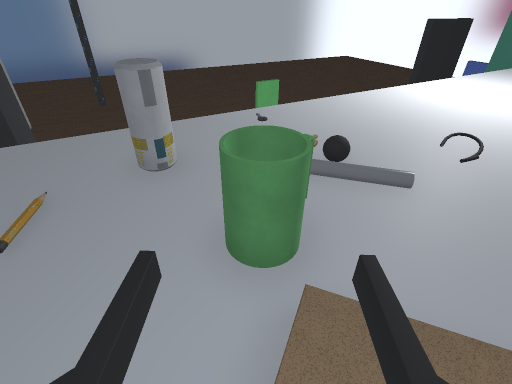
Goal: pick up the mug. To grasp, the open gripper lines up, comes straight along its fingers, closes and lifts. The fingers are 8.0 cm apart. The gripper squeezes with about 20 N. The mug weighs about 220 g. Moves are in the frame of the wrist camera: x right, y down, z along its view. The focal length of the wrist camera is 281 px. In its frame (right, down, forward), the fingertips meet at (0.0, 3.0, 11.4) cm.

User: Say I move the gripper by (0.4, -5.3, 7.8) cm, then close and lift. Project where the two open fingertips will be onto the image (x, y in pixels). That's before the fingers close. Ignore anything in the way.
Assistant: (204, 158) and (321, 159)

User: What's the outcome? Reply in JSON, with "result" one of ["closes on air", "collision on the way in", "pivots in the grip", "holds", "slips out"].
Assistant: {"result": "slips out"}
